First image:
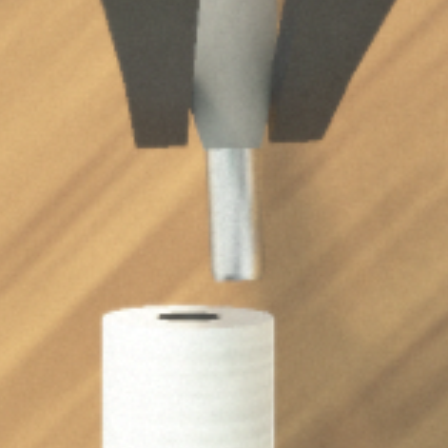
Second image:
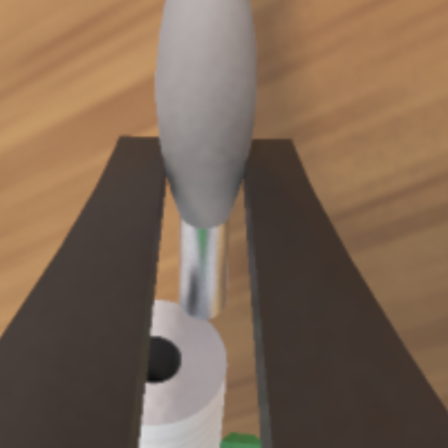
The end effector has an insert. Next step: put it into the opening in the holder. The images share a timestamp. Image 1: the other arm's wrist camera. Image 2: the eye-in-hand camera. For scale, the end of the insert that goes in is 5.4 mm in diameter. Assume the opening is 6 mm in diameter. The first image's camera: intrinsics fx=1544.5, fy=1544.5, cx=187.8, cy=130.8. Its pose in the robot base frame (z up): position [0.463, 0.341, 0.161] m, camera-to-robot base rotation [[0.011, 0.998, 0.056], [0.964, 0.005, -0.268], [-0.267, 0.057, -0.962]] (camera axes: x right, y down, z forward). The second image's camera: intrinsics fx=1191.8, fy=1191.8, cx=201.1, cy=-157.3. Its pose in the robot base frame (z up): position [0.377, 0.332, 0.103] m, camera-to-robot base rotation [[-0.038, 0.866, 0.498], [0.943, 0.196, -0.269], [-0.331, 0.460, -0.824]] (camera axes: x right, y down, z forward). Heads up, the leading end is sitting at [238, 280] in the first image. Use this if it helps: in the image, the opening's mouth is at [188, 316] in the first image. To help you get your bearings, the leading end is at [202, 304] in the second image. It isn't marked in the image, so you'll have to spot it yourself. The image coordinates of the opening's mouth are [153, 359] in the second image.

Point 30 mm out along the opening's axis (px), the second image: [163, 141]
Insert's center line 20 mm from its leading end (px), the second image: [205, 150]
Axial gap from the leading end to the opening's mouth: 2.8 mm
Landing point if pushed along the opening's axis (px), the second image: [201, 322]
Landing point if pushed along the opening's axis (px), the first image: [238, 309]

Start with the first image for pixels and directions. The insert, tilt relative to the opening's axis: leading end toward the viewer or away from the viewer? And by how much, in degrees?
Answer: Toward, 6 degrees

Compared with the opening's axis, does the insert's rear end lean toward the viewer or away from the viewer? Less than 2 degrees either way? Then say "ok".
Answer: Away

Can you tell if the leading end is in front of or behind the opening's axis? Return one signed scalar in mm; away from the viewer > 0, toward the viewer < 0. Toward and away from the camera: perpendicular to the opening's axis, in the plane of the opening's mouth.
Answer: 5.4

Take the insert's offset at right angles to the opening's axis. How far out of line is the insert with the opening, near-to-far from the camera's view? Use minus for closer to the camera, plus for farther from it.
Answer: +5.4 mm

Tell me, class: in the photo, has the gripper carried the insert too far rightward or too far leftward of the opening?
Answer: It has carried it too far rightward.

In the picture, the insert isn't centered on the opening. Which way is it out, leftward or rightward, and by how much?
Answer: Rightward, 4.7 mm
